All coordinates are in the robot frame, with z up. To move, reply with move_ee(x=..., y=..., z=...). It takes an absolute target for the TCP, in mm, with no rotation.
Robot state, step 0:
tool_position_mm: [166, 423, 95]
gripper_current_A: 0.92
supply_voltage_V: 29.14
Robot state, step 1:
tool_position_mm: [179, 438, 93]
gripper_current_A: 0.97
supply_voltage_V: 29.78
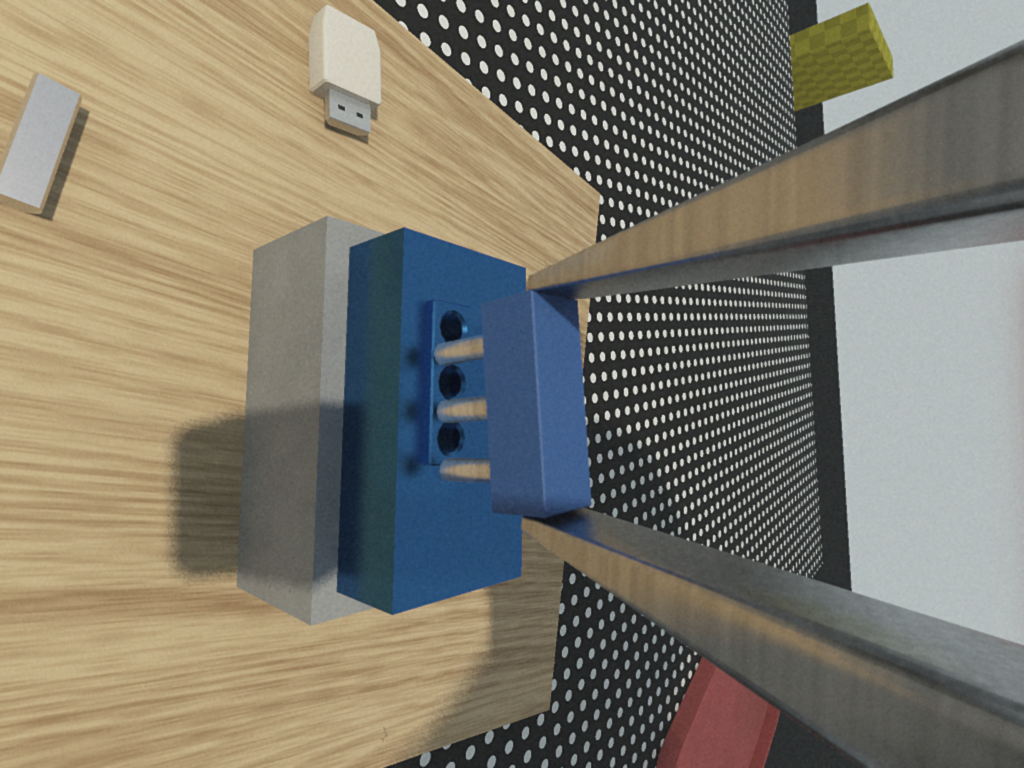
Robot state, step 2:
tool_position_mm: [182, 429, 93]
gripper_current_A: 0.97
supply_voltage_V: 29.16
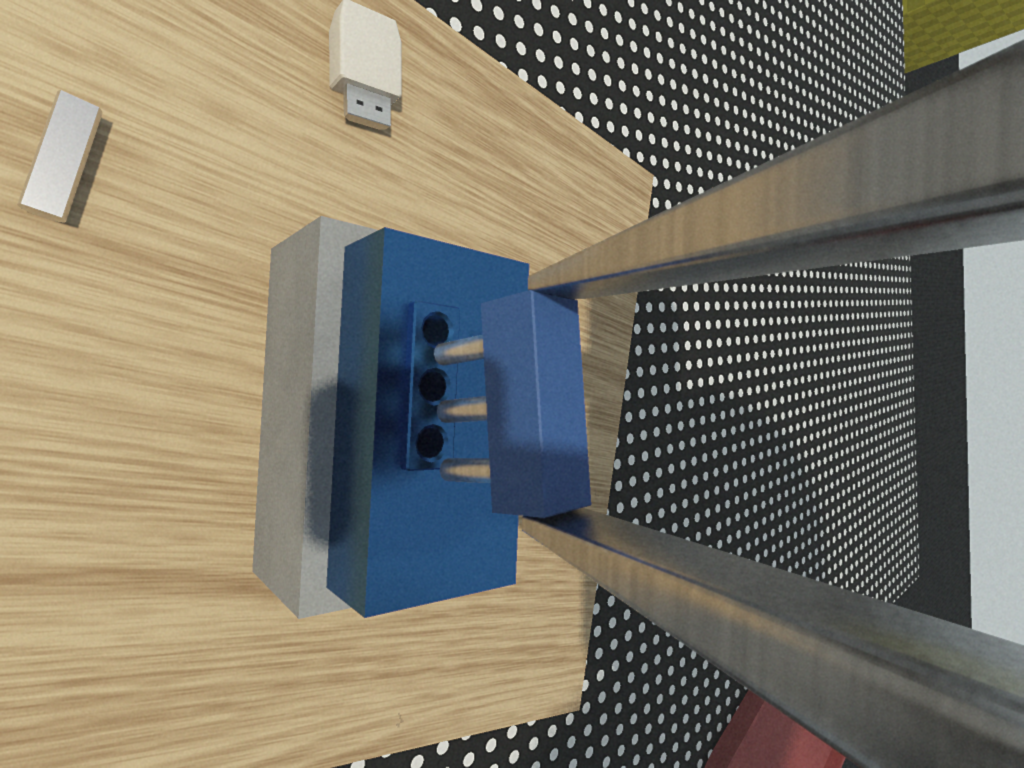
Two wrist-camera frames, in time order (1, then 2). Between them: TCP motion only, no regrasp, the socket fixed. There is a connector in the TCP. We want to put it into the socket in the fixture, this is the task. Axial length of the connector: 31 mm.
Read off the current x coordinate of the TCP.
182 mm

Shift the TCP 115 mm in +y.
move_ee(x=182, y=544, z=93)

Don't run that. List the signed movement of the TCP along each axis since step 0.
[16, 6, -2]

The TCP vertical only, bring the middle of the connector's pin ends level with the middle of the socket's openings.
move_ee(x=182, y=429, z=90)
